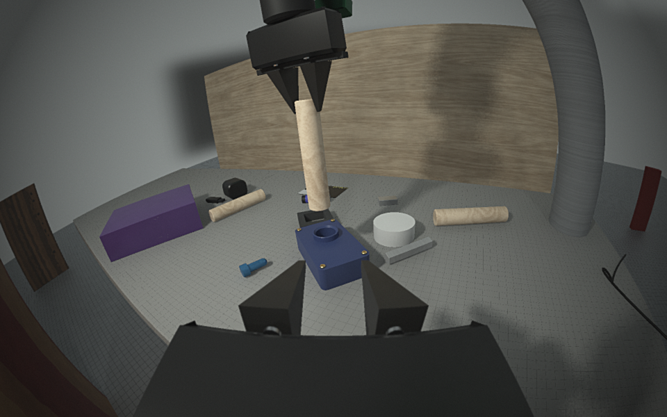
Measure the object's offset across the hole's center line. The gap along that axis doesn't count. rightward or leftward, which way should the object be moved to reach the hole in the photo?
rightward
